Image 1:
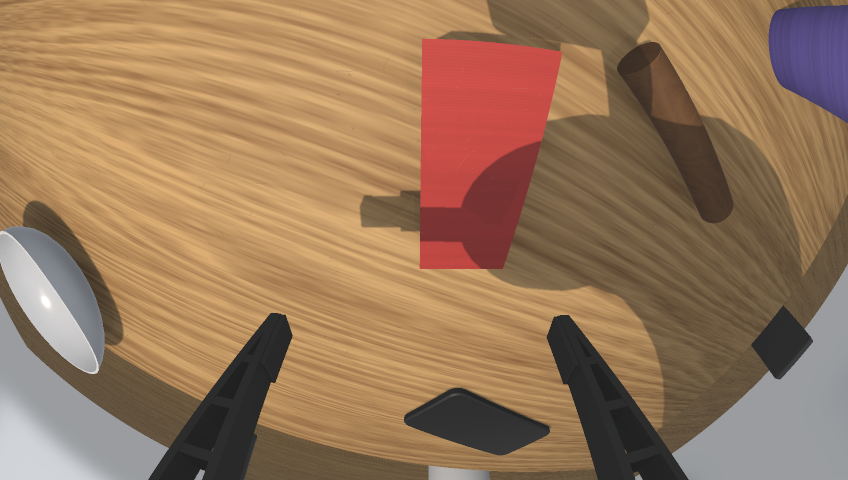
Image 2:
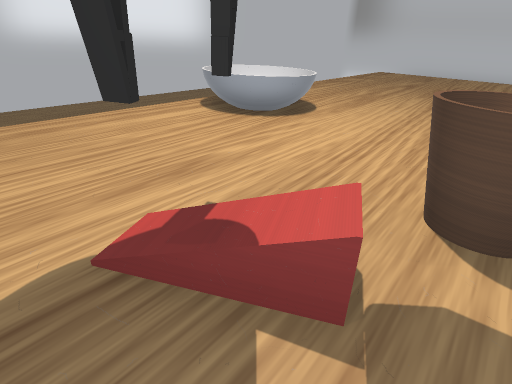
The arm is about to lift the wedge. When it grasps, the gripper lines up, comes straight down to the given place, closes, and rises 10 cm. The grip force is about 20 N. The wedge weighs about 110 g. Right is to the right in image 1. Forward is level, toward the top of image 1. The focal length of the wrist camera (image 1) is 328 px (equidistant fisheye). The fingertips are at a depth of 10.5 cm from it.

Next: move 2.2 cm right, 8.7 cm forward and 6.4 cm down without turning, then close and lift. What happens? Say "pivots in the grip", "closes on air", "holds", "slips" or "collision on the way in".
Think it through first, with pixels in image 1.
Open fingertips: (362, 46) and (574, 59)
Their height above the table: 1.5 cm
Way in: clear.
The fingers overlap it by 2.7 cm from their tips.
Width at the pads: 4.7 cm
Once gripped, the pads press on it head-on.
Weight: about 110 g
Center of mass: (476, 141), 4.1 cm horizontally from the middle of where it's gripped
The pads can hold that.
Answer: holds

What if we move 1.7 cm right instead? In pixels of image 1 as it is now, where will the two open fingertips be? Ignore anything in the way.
(336, 327) and (592, 322)

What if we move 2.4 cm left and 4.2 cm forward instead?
(192, 216) and (498, 215)

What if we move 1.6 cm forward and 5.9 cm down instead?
(323, 209) and (516, 211)

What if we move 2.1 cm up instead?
(271, 371) and (567, 373)

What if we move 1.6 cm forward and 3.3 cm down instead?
(306, 236) and (533, 238)

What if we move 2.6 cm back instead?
(306, 370) and (533, 371)

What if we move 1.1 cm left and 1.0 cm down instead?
(271, 304) and (513, 309)
